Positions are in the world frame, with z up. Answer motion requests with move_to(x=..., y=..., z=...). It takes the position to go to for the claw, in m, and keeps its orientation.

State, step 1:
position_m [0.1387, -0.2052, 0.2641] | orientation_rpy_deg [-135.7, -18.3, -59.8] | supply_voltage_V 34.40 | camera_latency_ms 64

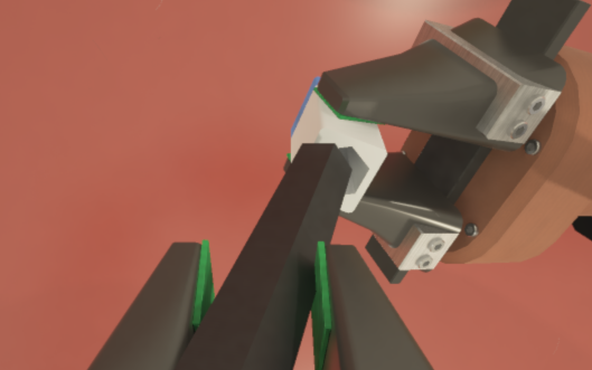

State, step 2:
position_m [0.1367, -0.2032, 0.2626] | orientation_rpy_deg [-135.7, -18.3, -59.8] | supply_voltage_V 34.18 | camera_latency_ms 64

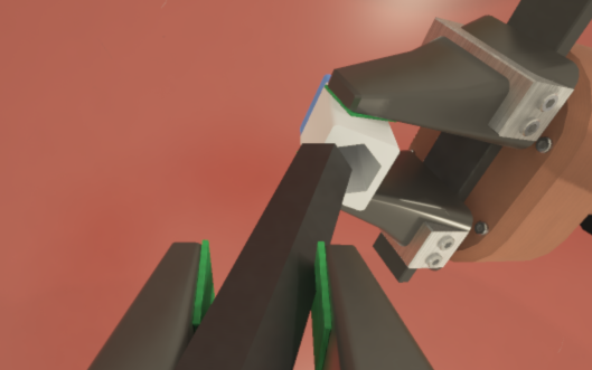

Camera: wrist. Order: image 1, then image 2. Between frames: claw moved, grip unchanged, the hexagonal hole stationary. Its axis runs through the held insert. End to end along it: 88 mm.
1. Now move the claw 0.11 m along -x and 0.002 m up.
move_to(x=0.0267, y=-0.2032, z=0.2646)
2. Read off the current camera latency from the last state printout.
64 ms
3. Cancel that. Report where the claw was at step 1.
[0.1387, -0.2052, 0.2641]
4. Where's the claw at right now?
[0.1367, -0.2032, 0.2626]
